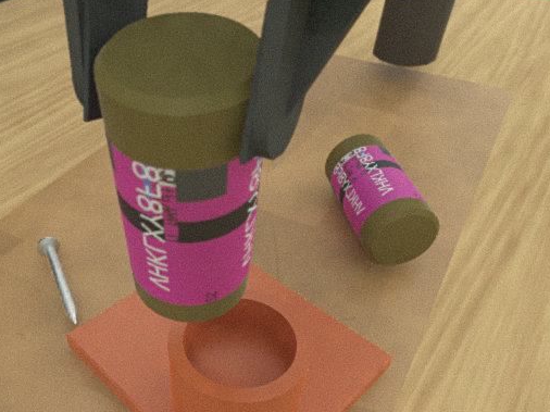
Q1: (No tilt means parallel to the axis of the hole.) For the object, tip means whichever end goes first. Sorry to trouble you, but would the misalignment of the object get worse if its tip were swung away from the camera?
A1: Yes
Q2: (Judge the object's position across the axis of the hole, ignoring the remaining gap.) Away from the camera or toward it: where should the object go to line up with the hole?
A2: Toward it
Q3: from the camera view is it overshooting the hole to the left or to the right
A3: to the left
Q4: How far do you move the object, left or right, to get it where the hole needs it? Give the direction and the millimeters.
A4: 15 mm right
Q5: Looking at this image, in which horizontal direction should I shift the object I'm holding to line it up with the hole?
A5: To the right.
